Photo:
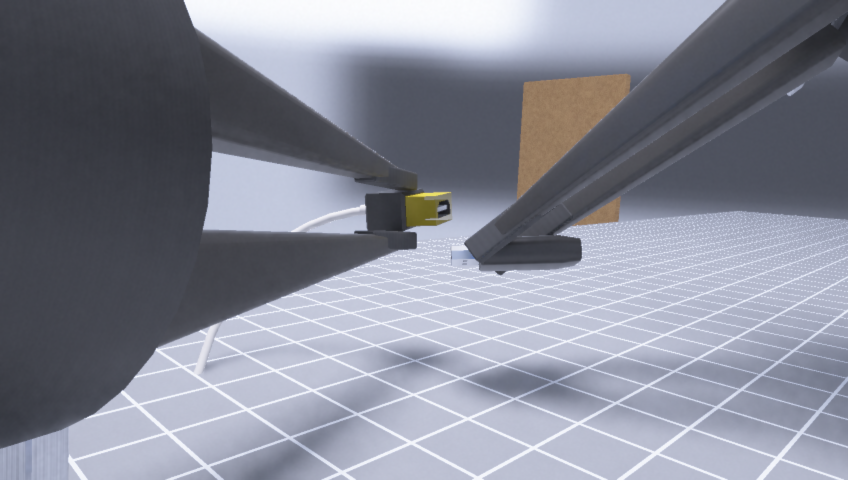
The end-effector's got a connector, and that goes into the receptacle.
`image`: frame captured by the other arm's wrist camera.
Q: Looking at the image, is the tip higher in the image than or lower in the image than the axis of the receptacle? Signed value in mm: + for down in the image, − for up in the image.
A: +15.3
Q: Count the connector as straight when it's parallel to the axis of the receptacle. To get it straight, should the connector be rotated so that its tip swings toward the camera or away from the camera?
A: Away from the camera
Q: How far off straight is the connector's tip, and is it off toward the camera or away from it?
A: 16°, toward the camera
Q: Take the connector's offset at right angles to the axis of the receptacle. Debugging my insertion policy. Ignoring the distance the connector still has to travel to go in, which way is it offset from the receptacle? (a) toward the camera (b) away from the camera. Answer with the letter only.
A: a
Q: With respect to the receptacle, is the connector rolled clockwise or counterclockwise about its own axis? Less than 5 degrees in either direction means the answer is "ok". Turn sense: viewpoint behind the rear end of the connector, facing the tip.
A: clockwise
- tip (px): [450, 255]
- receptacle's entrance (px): [444, 208]
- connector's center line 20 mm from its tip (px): [515, 254]
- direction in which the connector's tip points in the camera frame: [-1.00, 0.03, 0.06]
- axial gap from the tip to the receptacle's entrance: 5.0 mm
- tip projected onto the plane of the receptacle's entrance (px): [435, 255]
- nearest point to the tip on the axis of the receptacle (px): [458, 208]
